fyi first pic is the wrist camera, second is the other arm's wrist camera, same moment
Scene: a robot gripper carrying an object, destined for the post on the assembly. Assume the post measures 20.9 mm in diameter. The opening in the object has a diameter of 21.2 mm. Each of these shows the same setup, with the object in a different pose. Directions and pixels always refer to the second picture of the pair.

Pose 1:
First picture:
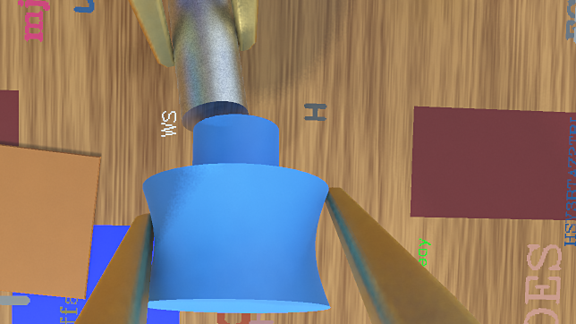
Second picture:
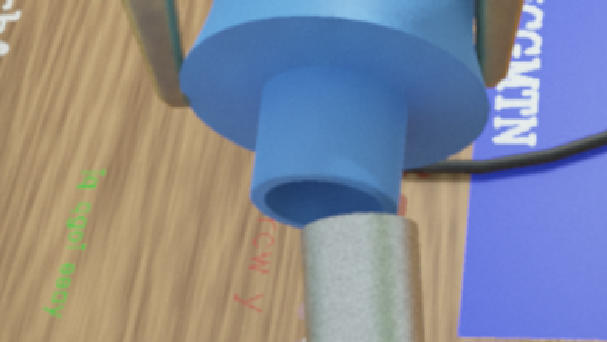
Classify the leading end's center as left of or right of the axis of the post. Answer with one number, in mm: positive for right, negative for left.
-5.9
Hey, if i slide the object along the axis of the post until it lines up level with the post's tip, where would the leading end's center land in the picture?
(325, 233)
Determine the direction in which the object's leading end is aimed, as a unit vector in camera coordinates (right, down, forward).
[-0.09, 0.98, -0.20]
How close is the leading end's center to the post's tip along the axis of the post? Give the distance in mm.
4.9 mm

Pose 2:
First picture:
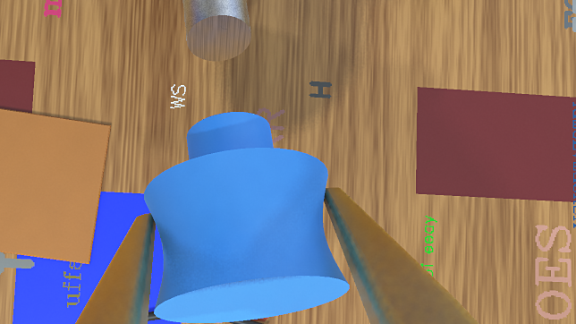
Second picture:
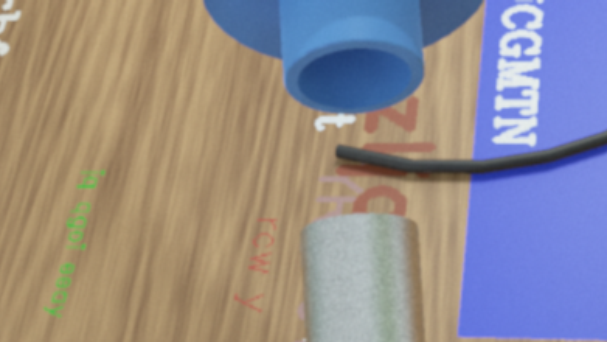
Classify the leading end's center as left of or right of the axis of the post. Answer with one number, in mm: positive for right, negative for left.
0.7
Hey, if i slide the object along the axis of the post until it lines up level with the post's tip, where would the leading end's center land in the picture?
(364, 242)
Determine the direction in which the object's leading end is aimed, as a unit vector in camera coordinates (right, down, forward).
[0.07, 0.98, -0.21]
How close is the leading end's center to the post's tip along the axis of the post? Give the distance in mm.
30.9 mm

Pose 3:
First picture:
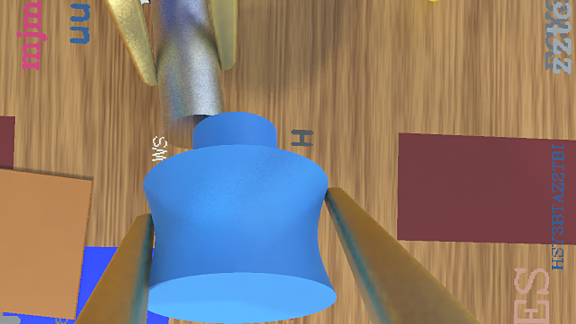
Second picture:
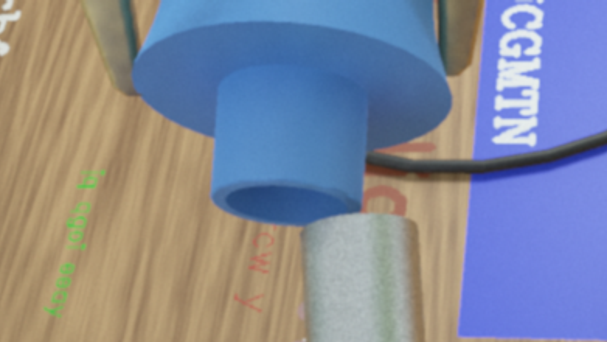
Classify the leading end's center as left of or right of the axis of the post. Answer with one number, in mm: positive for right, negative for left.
-12.4
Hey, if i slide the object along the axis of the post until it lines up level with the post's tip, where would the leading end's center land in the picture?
(287, 230)
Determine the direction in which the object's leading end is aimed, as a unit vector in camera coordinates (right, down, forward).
[-0.06, 0.99, -0.10]
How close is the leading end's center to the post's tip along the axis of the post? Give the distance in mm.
4.5 mm
